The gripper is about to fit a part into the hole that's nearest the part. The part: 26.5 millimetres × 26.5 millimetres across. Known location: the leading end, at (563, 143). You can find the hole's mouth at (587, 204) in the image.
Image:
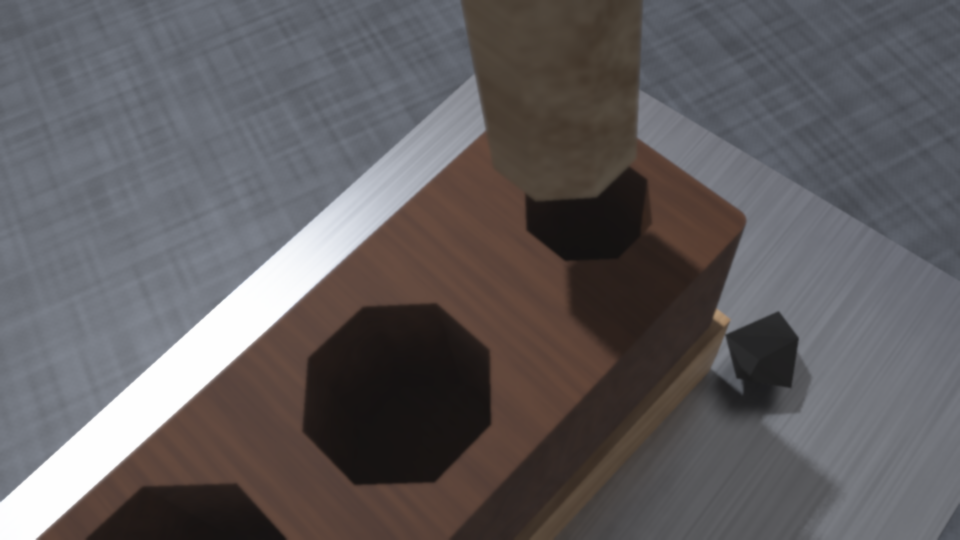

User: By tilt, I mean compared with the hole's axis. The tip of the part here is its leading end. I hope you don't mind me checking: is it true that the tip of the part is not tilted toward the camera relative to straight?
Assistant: No
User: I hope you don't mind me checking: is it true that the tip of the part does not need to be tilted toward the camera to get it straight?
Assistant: Yes
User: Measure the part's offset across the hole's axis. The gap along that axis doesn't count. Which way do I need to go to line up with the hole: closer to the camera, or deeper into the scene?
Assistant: Deeper into the scene.
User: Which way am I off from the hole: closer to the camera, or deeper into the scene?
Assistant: Closer to the camera.
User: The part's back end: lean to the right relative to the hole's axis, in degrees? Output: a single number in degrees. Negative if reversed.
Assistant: -2
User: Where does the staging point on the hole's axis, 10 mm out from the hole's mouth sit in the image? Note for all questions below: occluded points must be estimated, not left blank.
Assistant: (588, 181)
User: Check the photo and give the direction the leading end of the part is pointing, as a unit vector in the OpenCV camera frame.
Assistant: [0.12, 0.47, 0.87]
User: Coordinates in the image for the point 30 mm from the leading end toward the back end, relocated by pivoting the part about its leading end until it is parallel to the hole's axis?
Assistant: (562, 38)
